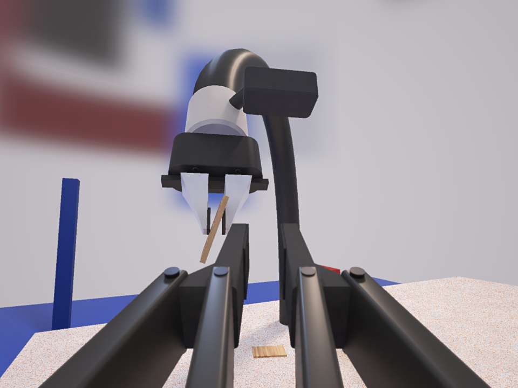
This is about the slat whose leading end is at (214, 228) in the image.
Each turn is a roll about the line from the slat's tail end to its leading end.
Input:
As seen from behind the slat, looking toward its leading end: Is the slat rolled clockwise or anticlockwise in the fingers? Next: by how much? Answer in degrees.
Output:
19 degrees anticlockwise
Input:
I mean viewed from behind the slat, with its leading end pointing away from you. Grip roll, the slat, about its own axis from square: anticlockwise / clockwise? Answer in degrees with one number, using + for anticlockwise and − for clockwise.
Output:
+19
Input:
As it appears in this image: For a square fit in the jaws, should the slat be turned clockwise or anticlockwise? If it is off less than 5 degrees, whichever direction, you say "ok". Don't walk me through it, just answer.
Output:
anticlockwise
